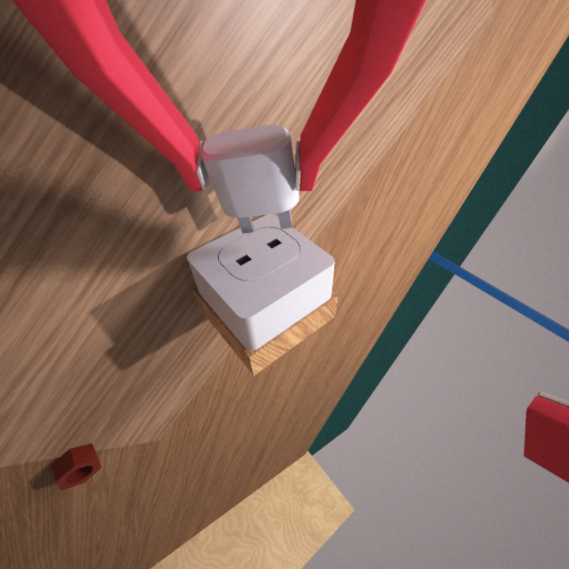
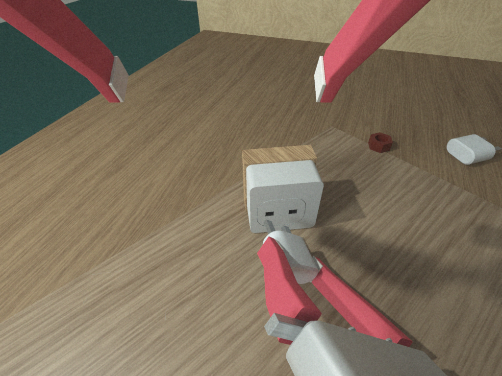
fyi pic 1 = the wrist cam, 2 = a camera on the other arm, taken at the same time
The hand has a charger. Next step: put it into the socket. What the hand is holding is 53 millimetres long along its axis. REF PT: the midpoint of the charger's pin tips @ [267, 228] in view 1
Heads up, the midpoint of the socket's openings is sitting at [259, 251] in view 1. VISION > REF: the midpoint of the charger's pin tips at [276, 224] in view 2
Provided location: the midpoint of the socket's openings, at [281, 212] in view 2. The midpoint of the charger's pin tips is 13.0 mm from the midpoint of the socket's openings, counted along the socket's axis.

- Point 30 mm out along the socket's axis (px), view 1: [253, 208]
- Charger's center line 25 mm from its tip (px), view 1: [257, 192]
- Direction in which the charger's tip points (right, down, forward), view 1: [0.15, 0.59, 0.79]
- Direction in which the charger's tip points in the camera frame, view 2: [-0.26, -0.66, 0.70]
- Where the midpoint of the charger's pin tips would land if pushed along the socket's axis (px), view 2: [273, 213]
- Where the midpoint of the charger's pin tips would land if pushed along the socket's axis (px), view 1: [268, 246]

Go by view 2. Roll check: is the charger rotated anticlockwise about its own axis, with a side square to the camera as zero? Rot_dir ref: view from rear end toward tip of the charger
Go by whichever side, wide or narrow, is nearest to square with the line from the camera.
Yes

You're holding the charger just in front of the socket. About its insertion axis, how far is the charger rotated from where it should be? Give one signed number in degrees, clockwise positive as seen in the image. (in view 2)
+39°

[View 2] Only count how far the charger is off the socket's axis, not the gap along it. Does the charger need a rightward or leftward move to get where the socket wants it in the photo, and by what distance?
Rightward, 7 mm

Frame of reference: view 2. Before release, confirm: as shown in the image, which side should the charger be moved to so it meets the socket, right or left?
Right

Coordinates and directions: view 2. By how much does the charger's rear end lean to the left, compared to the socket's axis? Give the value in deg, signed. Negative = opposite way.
-8

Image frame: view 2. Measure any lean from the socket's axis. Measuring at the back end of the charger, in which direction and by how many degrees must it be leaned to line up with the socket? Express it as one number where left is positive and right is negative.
+8°
